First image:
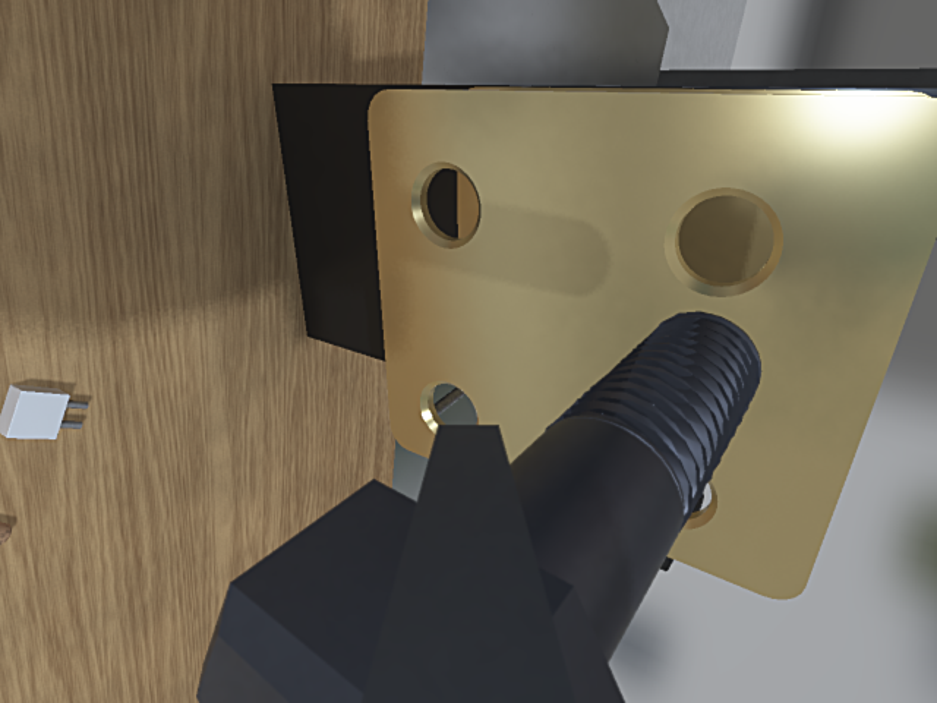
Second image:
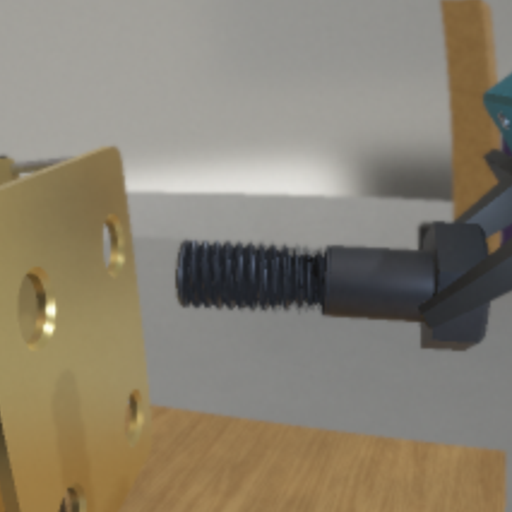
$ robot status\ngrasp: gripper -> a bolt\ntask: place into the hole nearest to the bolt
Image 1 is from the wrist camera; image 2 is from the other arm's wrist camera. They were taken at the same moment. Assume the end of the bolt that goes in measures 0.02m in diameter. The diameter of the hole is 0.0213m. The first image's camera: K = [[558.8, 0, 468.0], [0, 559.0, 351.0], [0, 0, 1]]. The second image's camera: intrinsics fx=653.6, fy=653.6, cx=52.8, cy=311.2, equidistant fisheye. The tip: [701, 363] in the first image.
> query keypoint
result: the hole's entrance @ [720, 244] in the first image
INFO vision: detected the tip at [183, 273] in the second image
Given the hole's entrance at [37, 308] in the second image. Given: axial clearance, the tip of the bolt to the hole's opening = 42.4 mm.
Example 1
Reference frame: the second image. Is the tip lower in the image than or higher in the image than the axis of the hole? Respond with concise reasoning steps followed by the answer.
Tip at [183, 273], hole at [37, 308]
Gap along the axis ≈ 42.4 mm
Pushed straight in, it lands at [48, 276]
Its miss has a component of 32.3 px toward the top of the picture
Scale that way ≈ 3.31 px/mm
Offset = 32.3 / 3.31 = 9.8 mm
Answer: Higher

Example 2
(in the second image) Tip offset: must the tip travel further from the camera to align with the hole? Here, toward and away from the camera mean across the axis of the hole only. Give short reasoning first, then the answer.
The second image: tip at [183, 273], hole at [37, 308]
The first image: tip at [701, 363], hole at [720, 244]
Let g be the gap along the axis, d the offset away from the second image's camera, and s the offset downward in the second image
s ≈ -9.8 mm
In the second image it looks 41.3 mm out along the axis: 0.9 g + 0.44 d + 0.01 s = 41.3
In the first image it looks 17.3 mm out along the axis: 0.28 g + 0.94 d + 0.18 s = 17.3
Solving: g = 42.2 mm, d = 7.7 mm
Answer: No

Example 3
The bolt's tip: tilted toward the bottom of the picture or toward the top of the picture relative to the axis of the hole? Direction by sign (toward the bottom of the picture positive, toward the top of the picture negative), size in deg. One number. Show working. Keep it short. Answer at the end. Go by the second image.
Tip at [183, 273]
50 mm back along its center line: [359, 282]
If it were straight, that would be at [359, 270]
The difference has a component of 11.4 px toward the bottom of the picture
At about 3.72 px/mm, that's 11.4 / 3.72 = 3.1 mm
Its rear end leans asin(3.1 / 50) = 4° that way, so its tip points toward the top of the picture
Answer: -4

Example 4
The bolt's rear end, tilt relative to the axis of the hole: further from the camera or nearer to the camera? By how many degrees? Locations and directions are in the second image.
Further, 1 degree
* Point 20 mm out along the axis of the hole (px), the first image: [700, 266]
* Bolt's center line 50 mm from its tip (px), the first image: [568, 531]
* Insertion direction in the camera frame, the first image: [0.54, -0.37, 0.76]
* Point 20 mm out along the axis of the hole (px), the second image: [100, 308]
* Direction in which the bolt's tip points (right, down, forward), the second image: [-0.91, -0.06, 0.40]
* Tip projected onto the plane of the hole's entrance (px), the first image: [742, 292]

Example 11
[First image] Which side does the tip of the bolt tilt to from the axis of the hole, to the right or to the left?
Right

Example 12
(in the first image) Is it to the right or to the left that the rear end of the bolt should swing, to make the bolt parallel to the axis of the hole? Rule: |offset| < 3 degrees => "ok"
Right
